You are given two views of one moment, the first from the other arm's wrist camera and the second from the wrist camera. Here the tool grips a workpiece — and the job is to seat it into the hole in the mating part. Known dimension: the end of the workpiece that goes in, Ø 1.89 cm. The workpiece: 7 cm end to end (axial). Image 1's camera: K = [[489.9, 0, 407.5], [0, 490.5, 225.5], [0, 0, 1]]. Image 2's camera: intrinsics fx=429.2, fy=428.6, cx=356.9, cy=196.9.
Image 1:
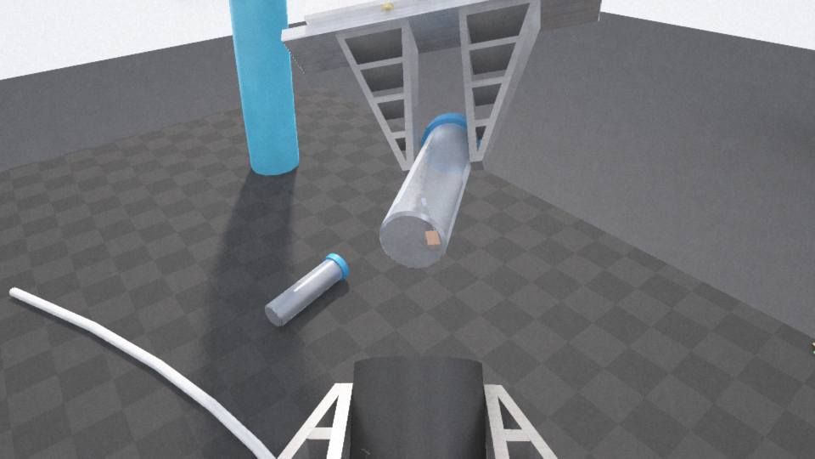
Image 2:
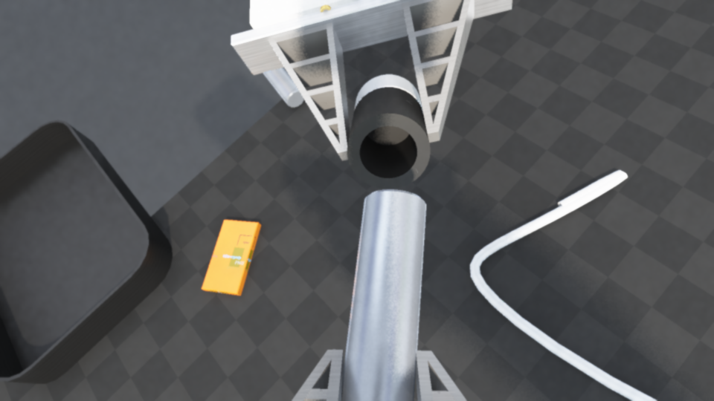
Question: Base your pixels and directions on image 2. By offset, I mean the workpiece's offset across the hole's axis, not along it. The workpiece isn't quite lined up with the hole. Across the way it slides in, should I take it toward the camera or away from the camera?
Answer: toward
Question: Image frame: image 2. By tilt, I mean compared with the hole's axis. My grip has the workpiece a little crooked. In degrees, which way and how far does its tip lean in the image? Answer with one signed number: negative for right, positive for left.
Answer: -6°
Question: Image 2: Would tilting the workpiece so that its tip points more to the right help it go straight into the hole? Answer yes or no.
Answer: no
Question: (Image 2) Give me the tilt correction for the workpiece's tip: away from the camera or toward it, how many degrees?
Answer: Away from the camera, 36°
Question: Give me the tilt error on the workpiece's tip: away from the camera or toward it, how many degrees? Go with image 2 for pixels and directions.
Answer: Toward the camera, 36°
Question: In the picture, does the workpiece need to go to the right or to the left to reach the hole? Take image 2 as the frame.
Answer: It needs to go to the left.
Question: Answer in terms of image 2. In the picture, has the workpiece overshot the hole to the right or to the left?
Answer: It has overshot to the right.
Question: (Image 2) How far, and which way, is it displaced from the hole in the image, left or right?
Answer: 2.0 mm right
